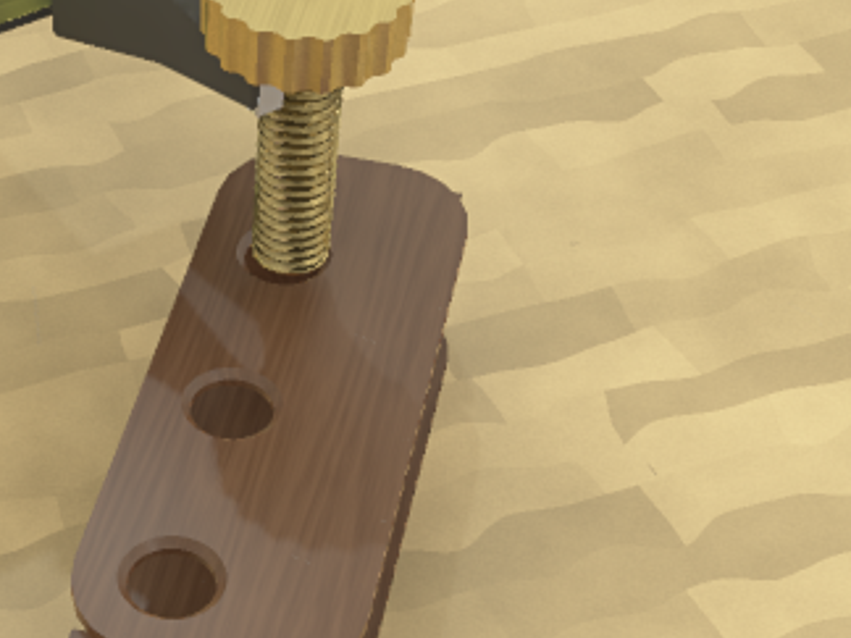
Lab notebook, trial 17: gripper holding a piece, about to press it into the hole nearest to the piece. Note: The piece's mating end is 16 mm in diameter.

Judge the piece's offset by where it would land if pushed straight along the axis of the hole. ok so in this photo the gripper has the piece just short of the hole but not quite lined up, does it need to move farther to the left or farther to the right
farther to the left
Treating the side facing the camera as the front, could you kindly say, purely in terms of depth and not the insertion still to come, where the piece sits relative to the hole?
In front of it
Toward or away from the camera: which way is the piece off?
Toward the camera
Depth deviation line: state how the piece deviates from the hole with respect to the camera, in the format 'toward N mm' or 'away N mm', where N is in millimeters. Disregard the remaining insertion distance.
toward 5.8 mm
